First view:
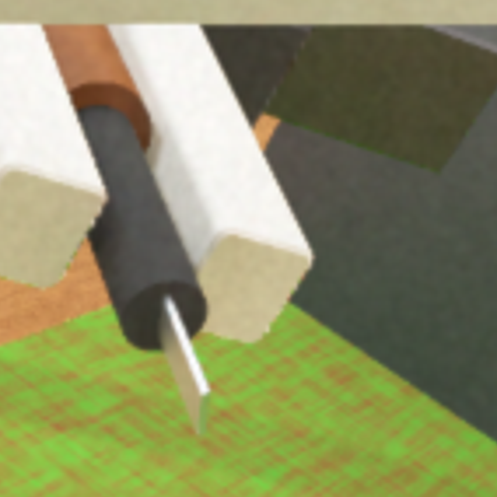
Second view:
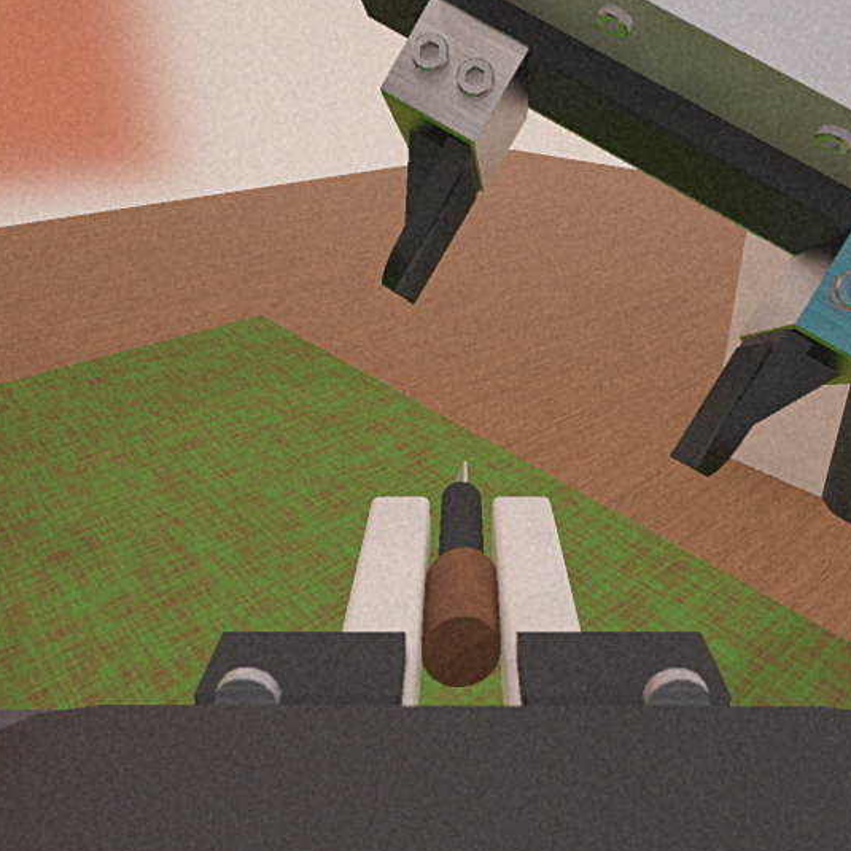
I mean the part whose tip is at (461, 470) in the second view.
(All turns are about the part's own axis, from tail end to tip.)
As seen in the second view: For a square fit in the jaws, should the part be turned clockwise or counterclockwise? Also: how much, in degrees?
Counterclockwise, 24.0 degrees
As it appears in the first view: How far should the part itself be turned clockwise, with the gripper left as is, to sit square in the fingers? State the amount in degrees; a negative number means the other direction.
24.0
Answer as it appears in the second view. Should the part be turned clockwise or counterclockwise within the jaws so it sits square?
Counterclockwise
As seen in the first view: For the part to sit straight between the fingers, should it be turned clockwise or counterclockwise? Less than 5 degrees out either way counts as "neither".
Clockwise
